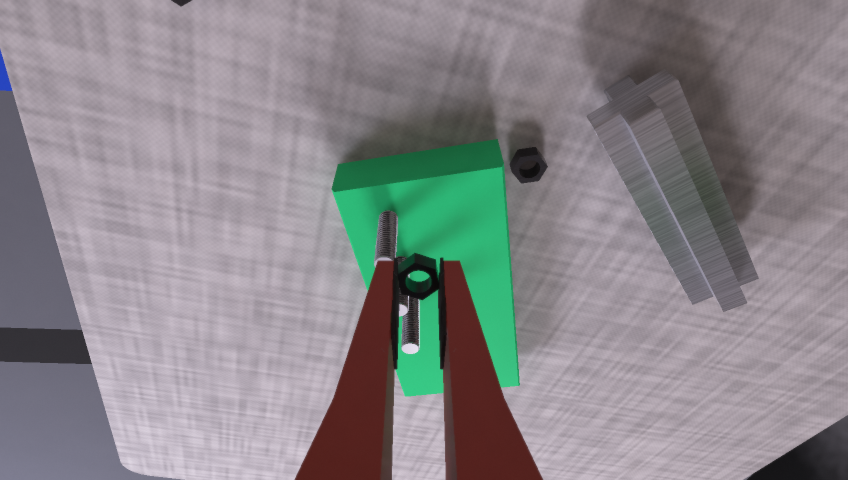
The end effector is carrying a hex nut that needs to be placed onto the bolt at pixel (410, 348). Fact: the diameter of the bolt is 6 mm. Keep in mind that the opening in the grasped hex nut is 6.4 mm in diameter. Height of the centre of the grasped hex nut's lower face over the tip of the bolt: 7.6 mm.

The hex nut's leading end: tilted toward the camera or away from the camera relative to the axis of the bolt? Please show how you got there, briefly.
If it were straight, the hex nut would be seen about 44° from end-on
It's seen about 32° from end-on
Its back end leans 44 - 32 = 12° toward the camera, so its leading end points away from the camera
Answer: away

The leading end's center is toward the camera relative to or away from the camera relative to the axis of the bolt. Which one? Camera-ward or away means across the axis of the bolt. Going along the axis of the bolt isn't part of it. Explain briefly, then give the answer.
Leading end at (418, 270), bolt at (410, 348)
Gap along the axis ≈ 7.6 mm
Pushed straight on, it lands at (418, 251)
Its miss has a component of 97.0 px toward the camera
Scale that way ≈ 2.31 px/mm
Offset = 97.0 / 2.31 = 42.0 mm
Answer: toward

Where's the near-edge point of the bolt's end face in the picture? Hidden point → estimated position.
(410, 343)

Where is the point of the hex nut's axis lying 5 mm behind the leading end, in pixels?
(418, 281)

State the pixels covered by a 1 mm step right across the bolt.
3.1

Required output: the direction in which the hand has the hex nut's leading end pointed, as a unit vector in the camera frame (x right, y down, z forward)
[0.01, -0.47, 0.88]

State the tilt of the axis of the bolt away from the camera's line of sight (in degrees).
53
